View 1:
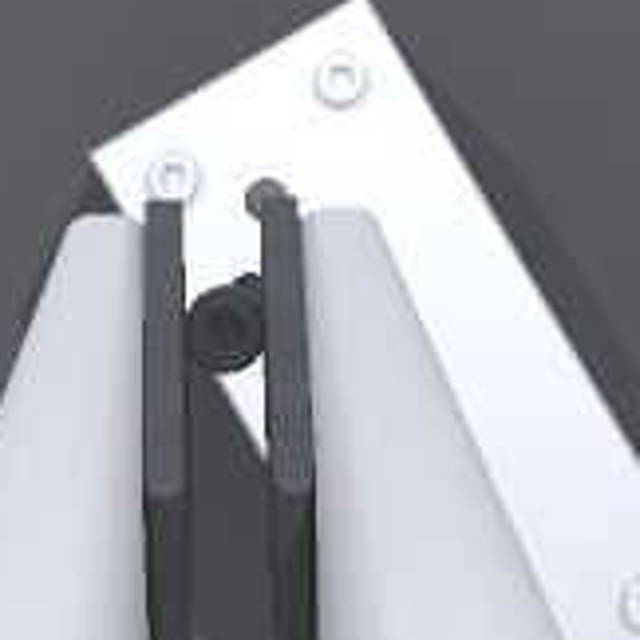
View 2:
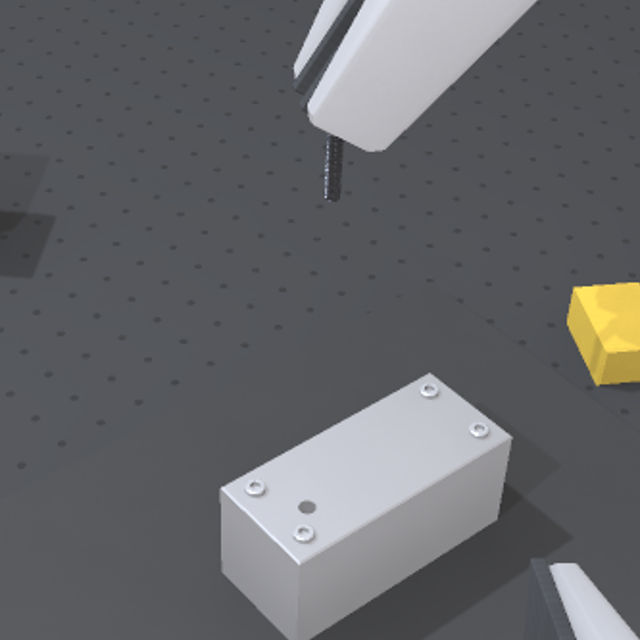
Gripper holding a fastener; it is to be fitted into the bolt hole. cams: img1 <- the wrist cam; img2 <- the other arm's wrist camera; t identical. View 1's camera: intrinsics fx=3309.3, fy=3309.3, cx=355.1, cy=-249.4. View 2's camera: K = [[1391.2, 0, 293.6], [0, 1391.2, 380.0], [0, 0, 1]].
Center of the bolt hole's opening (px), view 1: (266, 200)
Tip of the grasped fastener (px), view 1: (250, 295)
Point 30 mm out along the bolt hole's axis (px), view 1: (261, 219)
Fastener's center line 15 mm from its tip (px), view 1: (236, 314)
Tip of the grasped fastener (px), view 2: (332, 197)
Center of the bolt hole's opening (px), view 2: (307, 507)
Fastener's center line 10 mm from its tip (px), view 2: (334, 151)
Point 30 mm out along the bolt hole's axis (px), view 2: (311, 406)
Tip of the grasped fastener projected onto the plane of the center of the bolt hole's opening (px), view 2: (316, 506)
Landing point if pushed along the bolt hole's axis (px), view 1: (267, 224)
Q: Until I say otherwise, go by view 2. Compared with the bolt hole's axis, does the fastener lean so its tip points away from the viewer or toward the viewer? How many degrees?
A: 2° away
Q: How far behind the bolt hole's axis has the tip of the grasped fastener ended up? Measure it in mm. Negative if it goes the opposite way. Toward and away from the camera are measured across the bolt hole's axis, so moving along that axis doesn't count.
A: 0
